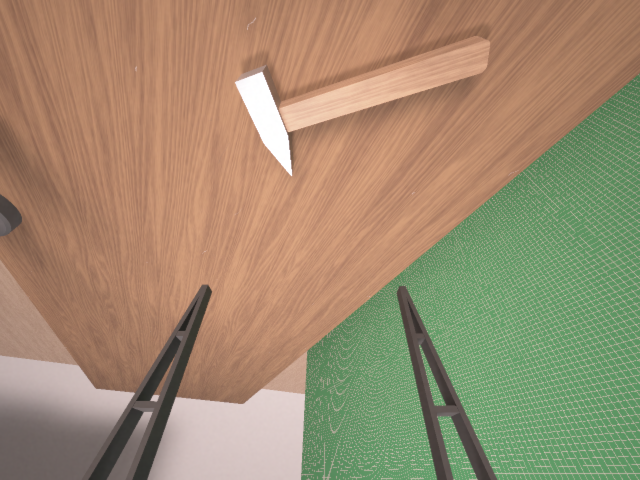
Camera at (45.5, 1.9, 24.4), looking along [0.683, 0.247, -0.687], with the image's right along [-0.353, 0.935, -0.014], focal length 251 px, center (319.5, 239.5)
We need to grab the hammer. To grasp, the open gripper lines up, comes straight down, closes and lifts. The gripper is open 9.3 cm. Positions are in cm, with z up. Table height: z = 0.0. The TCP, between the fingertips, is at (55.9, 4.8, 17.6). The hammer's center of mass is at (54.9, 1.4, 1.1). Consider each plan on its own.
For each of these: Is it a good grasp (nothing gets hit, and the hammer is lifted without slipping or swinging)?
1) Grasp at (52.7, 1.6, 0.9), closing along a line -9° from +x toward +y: No.
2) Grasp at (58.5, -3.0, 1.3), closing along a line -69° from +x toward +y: No.
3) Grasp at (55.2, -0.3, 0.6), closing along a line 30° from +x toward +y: No.
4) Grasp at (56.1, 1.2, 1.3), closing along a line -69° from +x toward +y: Yes.
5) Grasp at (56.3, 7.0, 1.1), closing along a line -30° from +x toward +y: No.
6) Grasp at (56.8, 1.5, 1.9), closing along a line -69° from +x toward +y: Yes.
